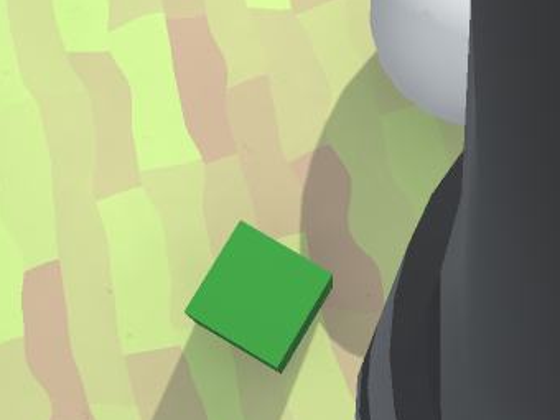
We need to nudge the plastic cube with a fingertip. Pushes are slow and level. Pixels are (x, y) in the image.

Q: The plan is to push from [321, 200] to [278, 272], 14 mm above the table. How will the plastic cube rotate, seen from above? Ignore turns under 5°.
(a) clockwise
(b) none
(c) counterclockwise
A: b
